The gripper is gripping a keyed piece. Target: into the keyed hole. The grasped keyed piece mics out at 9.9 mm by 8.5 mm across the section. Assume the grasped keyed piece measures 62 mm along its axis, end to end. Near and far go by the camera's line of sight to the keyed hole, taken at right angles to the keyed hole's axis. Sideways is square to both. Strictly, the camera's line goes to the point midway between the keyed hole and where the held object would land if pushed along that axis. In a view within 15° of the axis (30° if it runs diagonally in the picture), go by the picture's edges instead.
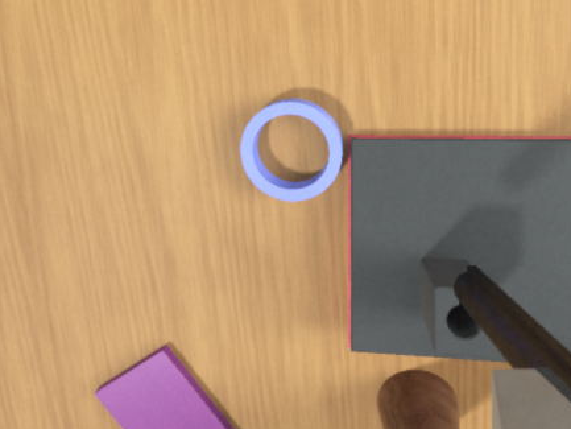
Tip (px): (470,287)
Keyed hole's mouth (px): (463,321)
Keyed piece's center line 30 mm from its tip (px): (527,349)
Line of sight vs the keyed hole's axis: 26 deg
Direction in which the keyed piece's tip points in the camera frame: [0.05, 0.00, 1.00]
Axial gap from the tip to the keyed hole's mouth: 7.6 mm
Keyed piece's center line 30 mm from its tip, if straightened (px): (512,348)
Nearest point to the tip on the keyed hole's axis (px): (471,335)
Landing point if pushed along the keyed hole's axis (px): (463,276)
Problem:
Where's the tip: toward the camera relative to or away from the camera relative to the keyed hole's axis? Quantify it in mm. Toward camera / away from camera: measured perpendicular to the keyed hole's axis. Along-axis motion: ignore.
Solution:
Toward, 10.2 mm
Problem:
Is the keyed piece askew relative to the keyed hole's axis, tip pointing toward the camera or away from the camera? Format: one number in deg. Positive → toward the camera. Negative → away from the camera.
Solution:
3
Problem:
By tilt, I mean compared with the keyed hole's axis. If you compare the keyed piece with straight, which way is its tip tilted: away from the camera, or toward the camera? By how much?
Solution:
Toward the camera, 3 degrees
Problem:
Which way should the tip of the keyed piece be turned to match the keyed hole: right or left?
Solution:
Right
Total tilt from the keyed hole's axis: 5 deg
